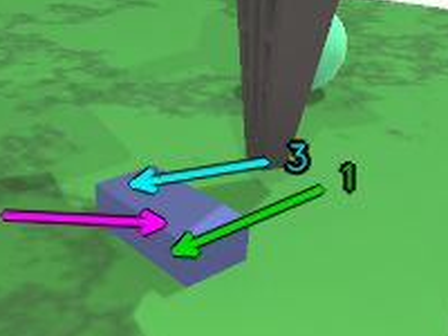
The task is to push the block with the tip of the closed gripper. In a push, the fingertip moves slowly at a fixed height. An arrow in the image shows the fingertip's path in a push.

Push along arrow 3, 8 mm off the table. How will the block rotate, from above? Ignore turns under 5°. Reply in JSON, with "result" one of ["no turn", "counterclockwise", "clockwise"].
{"result": "counterclockwise"}
